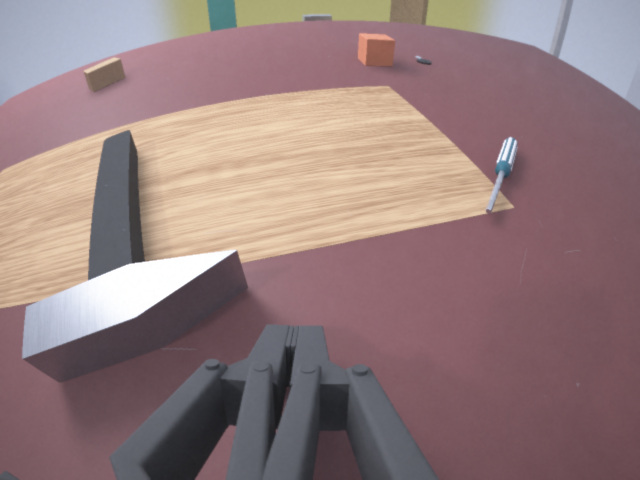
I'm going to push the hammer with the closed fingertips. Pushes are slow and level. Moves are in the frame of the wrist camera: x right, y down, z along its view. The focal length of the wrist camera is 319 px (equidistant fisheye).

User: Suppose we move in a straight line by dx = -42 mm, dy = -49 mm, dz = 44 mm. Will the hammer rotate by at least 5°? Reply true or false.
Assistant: true

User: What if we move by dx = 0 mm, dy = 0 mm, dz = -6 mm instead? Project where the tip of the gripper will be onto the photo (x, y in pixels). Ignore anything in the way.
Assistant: [293, 350]

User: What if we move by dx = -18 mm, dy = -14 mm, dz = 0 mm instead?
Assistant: [250, 312]

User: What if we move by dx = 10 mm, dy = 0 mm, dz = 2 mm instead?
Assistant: [319, 343]

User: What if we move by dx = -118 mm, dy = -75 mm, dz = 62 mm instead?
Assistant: [130, 193]

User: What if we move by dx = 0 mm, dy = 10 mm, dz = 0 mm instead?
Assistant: [295, 366]
